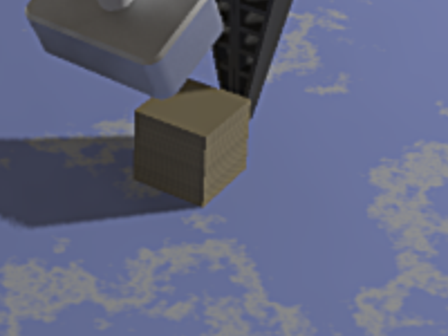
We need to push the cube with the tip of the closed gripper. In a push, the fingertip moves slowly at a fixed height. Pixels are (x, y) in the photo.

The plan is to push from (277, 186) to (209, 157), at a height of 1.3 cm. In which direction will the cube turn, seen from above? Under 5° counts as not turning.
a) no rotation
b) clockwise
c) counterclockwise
a
